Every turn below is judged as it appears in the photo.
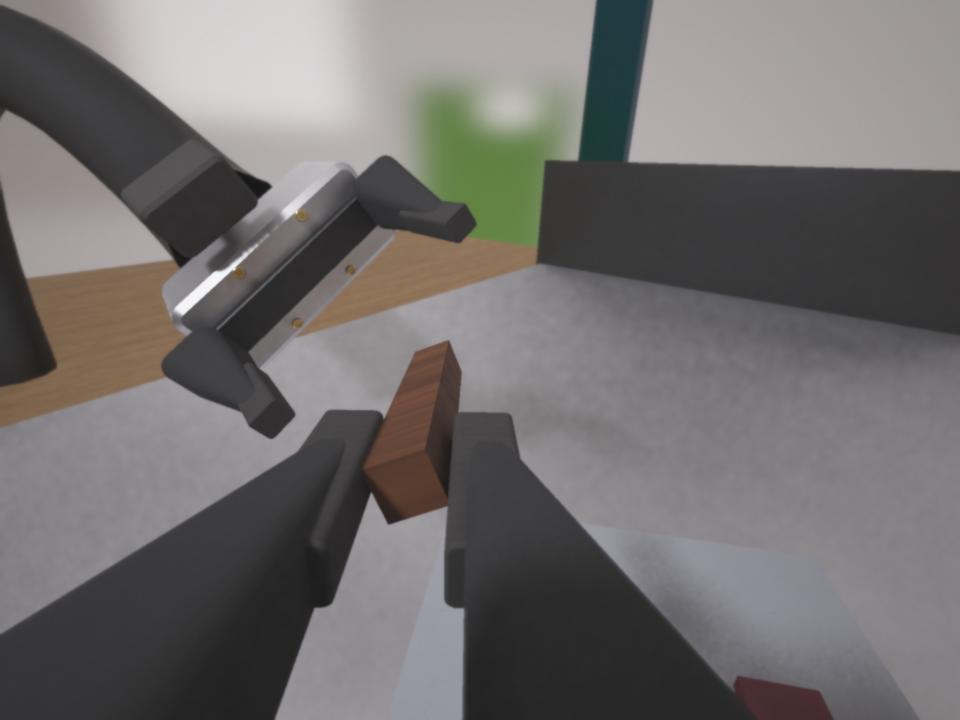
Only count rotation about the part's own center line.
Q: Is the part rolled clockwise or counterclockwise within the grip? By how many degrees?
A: Counterclockwise, 22 degrees

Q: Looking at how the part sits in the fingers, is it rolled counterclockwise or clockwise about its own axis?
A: Counterclockwise
